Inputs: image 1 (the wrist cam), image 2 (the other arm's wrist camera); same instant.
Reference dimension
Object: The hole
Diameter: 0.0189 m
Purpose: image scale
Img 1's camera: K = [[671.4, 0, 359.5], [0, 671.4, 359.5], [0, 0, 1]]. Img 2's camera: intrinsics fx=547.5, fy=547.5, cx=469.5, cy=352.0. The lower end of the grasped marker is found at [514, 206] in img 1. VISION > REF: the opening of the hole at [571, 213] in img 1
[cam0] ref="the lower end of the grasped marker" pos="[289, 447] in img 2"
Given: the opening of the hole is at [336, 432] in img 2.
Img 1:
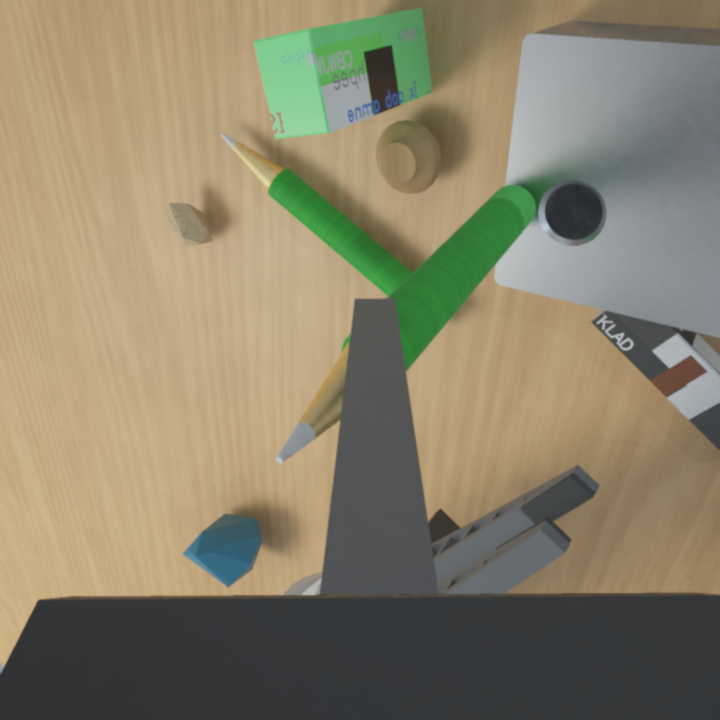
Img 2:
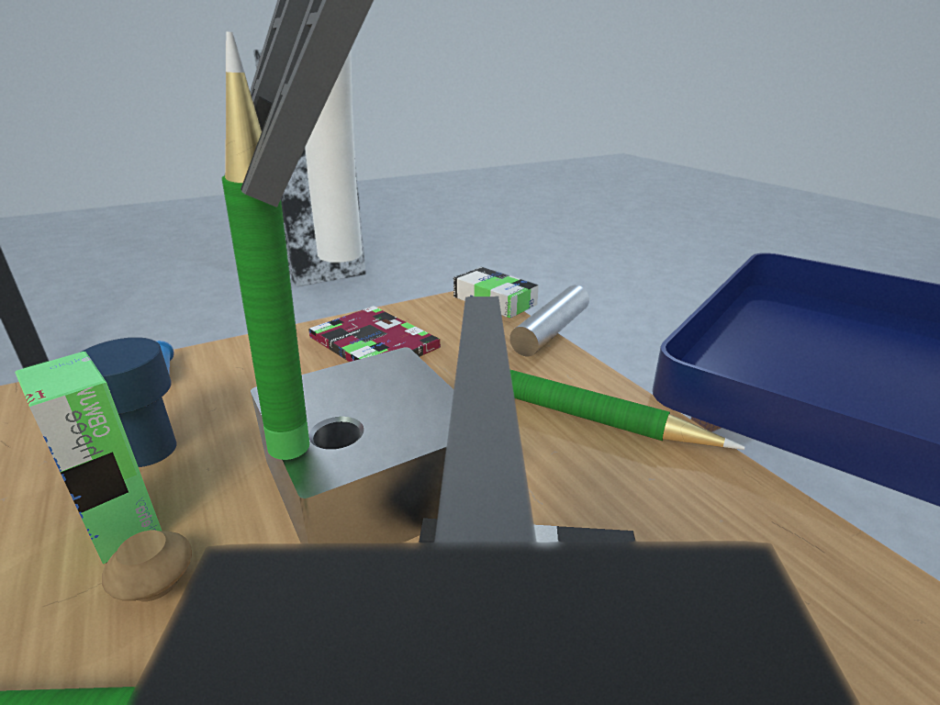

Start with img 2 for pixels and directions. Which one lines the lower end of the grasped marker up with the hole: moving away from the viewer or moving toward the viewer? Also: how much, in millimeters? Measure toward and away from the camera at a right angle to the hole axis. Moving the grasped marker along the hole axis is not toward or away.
Away, 4.7 mm
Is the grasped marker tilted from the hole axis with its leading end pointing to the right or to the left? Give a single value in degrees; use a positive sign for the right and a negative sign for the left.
-2
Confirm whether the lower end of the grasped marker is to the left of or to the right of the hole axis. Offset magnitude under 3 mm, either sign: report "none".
Left
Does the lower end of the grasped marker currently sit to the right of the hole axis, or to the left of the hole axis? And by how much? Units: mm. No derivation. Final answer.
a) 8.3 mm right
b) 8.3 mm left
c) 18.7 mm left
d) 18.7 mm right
c
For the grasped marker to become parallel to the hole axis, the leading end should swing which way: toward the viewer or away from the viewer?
Toward
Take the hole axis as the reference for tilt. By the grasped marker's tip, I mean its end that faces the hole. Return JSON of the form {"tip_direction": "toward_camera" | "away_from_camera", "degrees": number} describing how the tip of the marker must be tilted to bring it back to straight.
{"tip_direction": "toward_camera", "degrees": 2}
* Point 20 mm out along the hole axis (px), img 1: [553, 233]
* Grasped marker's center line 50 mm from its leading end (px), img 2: [272, 334]
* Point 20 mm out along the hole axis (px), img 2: [330, 390]
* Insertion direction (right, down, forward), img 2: [0.00, 0.88, 0.48]
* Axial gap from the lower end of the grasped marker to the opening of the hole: 0.5 mm
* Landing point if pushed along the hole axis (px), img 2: [289, 449]
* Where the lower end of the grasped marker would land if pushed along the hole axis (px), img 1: [514, 206]
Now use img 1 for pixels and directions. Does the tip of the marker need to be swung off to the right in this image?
Yes.
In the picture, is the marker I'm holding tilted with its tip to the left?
Yes
